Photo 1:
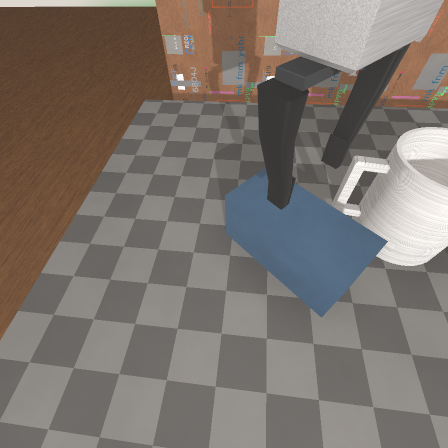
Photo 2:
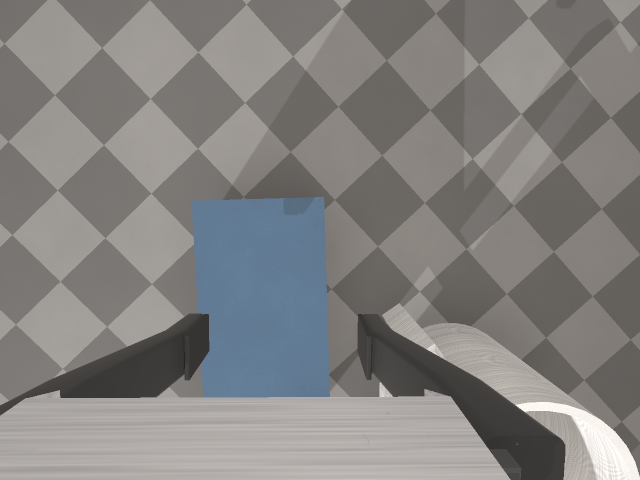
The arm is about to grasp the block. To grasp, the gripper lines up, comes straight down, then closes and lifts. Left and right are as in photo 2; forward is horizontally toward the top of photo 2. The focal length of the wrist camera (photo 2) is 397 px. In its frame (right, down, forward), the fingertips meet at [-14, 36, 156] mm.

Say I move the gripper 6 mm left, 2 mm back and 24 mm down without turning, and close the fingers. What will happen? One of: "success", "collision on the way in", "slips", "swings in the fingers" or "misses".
misses
